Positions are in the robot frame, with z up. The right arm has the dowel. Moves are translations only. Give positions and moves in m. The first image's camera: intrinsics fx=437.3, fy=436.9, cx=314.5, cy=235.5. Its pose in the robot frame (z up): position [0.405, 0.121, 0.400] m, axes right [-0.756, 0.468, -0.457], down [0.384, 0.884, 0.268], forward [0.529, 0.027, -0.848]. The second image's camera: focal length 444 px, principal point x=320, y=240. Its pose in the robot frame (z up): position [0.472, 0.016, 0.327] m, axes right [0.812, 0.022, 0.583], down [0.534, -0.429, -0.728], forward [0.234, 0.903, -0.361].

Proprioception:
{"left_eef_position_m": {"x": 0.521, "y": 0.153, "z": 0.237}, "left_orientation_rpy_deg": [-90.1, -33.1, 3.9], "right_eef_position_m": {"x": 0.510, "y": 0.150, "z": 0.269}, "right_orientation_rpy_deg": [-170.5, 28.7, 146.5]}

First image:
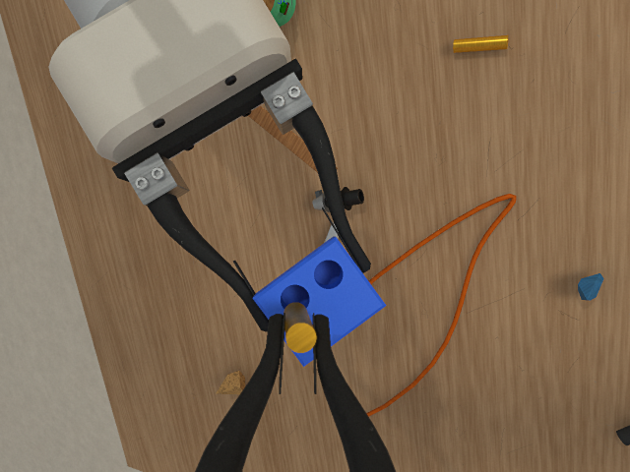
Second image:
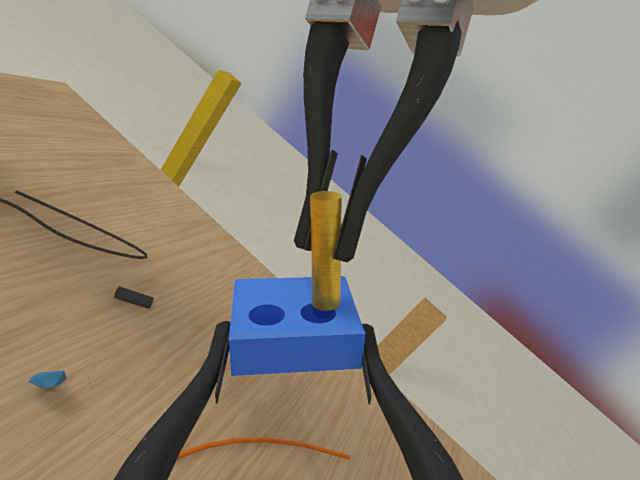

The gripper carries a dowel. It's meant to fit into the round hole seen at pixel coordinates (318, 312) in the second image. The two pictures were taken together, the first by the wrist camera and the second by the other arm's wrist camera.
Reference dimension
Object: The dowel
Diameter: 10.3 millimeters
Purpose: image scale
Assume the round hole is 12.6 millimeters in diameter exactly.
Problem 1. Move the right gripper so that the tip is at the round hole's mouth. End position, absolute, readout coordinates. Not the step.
{"x": 0.508, "y": 0.144, "z": 0.267}
